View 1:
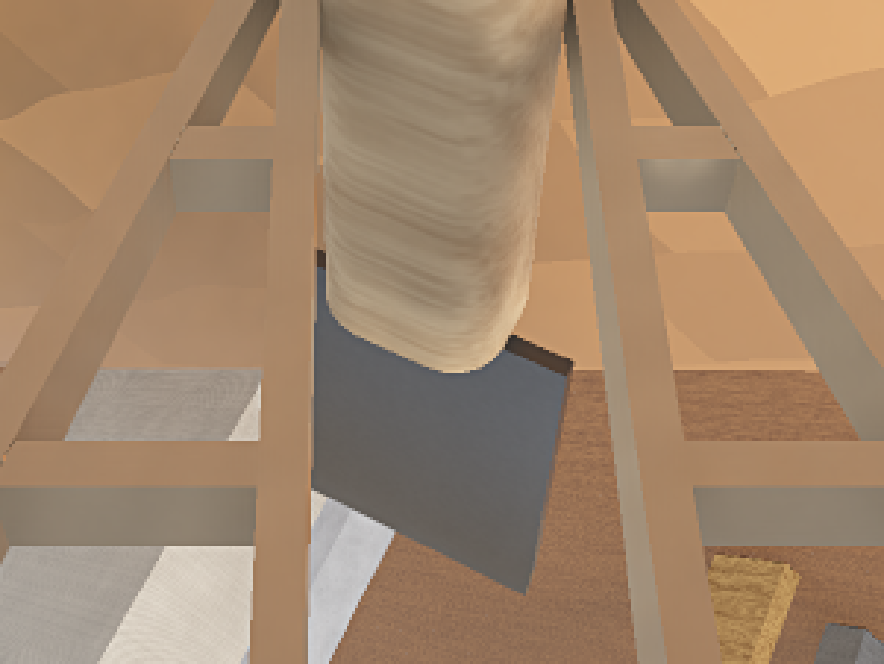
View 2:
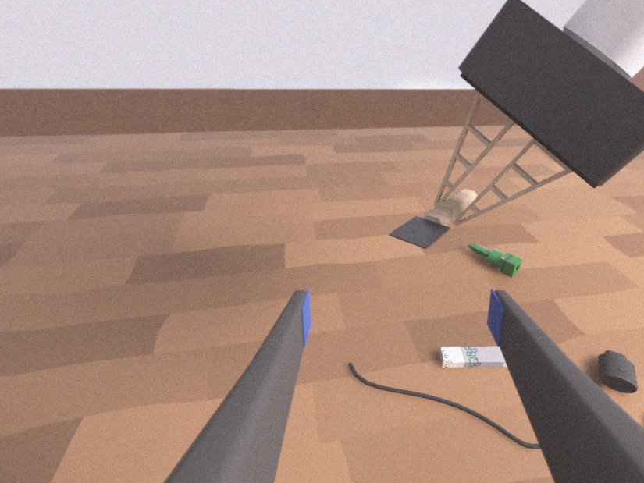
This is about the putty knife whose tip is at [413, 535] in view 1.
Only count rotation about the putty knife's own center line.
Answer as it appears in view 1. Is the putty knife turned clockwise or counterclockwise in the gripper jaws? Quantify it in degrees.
28 degrees clockwise

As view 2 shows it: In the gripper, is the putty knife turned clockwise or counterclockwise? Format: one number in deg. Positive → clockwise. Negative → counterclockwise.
-28
